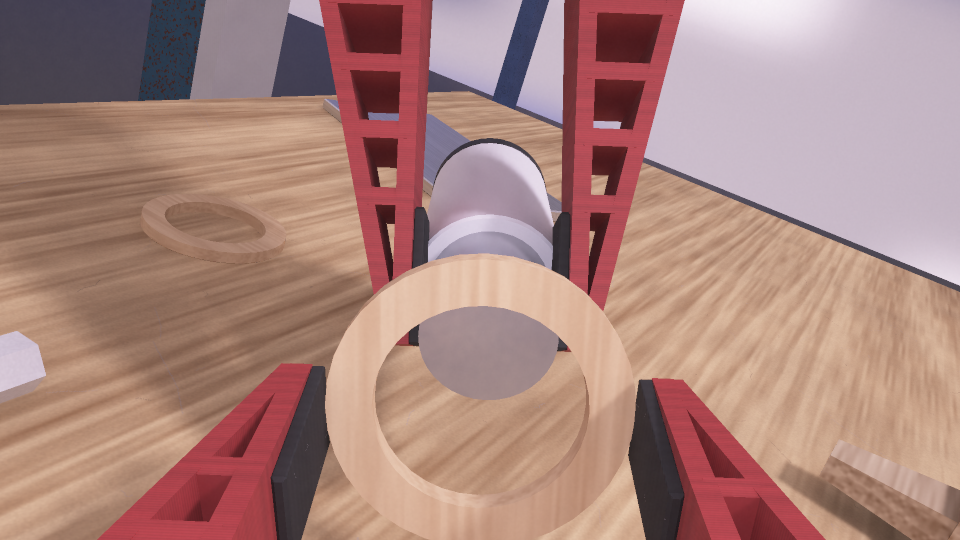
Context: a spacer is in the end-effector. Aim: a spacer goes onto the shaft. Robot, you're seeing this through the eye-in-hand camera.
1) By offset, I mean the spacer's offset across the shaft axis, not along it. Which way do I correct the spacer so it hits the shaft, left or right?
right
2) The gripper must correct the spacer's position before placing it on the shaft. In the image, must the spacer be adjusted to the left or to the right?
To the right
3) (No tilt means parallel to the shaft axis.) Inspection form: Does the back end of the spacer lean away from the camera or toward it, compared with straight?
The back end leans 7° toward the camera.
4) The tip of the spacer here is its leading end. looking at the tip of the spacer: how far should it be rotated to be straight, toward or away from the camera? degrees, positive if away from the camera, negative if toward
-7°
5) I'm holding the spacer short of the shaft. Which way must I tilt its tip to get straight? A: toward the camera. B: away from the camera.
A
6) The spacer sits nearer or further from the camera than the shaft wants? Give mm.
Further, 1.2 mm.
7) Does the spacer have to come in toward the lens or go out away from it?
in
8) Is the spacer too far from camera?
Yes
